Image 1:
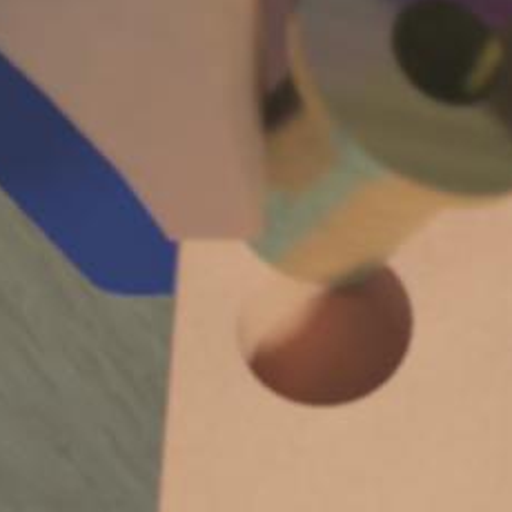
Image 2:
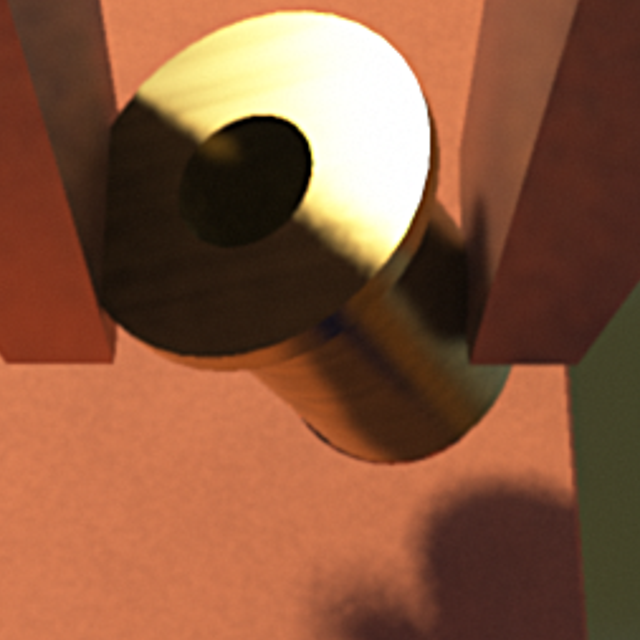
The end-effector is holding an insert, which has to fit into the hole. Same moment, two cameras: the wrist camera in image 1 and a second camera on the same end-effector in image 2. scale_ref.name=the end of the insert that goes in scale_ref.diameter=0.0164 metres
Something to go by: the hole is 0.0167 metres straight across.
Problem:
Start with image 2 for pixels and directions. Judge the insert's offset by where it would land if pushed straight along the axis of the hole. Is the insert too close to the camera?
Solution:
Yes.

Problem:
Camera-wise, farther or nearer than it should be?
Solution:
Nearer

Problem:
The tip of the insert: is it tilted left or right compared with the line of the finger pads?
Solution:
Right

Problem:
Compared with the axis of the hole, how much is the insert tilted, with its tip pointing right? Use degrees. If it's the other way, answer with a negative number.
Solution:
24.4

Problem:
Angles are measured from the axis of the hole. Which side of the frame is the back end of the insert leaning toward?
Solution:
Left
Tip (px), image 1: (316, 195)
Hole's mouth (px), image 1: (324, 322)
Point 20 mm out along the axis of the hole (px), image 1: (310, 233)
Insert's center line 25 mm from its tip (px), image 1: (445, 53)
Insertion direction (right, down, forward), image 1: [0.01, 0.40, 0.91]
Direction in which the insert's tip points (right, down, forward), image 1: [-0.41, 0.36, 0.84]
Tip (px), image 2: (403, 351)
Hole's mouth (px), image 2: (388, 367)
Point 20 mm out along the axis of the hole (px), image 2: (405, 248)
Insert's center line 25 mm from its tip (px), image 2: (247, 182)
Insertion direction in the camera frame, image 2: [0.01, 0.40, 0.91]
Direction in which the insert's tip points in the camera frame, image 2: [0.42, 0.37, 0.83]
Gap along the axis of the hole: 15.4 mm
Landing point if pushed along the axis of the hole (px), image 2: (391, 433)
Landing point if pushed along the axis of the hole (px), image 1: (326, 266)
